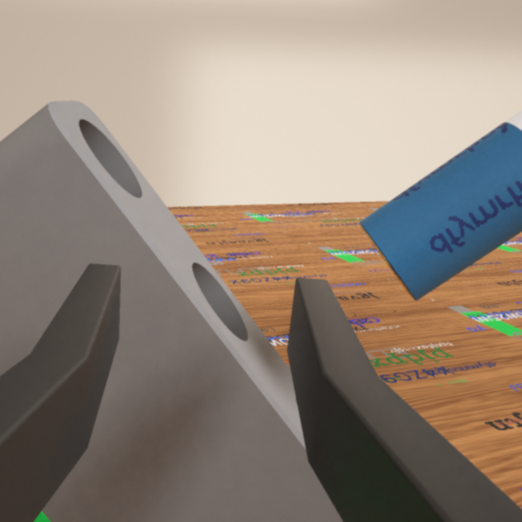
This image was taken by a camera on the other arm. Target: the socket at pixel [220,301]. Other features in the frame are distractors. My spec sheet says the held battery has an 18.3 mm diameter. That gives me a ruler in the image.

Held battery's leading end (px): x=385, y=261
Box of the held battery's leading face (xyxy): [358, 223, 414, 301]
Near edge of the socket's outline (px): x=210, y=305
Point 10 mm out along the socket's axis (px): x=257, y=275
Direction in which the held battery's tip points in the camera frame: [-0.80, 0.58, 0.16]
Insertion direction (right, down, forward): [-0.80, 0.58, 0.16]
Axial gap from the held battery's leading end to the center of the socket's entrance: 33 mm
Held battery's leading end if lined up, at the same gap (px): x=348, y=211
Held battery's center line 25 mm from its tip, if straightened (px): x=499, y=185
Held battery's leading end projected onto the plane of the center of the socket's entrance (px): x=244, y=357
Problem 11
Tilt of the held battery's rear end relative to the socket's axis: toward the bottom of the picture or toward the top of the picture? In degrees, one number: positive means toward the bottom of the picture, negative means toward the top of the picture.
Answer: 0
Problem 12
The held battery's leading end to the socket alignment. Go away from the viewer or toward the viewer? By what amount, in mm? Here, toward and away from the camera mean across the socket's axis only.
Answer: Away, 11 mm
